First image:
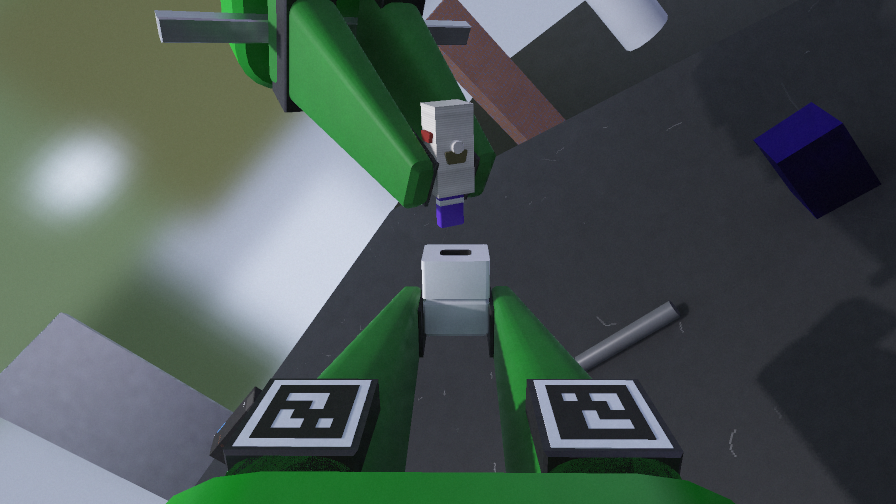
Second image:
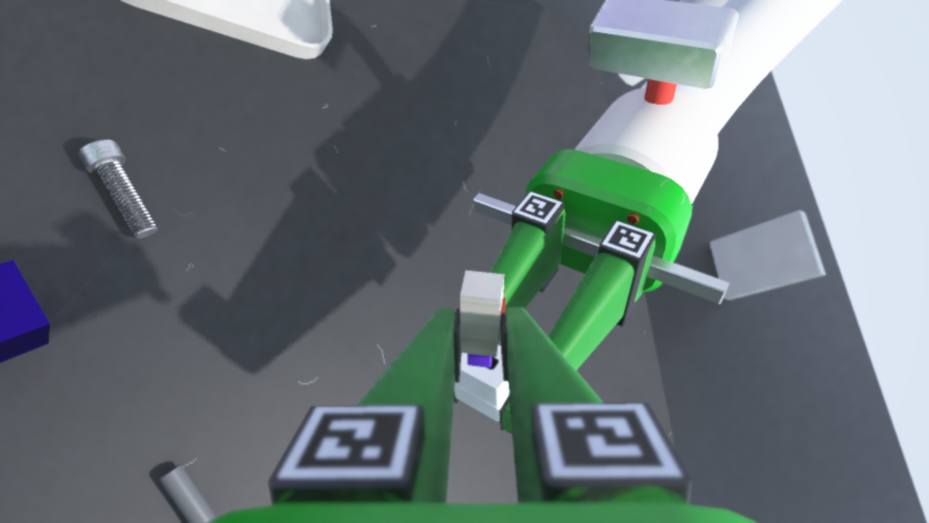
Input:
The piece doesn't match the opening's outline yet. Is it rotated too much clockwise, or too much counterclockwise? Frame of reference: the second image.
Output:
It's rotated too much counterclockwise.

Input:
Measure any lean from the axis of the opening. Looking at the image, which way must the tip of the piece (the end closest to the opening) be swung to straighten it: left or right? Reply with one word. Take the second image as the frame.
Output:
right

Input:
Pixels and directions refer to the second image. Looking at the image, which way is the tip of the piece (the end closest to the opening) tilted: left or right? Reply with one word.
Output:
left

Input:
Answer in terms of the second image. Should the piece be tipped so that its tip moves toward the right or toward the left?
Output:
Its tip should move toward the right.

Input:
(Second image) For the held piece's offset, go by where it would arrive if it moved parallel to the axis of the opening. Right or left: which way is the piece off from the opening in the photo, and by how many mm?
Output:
Left, 2 mm

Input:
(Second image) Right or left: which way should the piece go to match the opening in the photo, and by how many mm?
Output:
Right, 2 mm

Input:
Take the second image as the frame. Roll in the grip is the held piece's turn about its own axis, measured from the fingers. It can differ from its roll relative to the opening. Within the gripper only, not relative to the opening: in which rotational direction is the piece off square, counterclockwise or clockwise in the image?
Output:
Clockwise

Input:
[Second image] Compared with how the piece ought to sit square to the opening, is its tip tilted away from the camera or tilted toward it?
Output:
Toward it

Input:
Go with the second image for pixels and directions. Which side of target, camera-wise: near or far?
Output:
Near.

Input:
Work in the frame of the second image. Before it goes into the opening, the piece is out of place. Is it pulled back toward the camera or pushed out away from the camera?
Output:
Pulled back

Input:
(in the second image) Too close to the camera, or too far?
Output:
Too close.
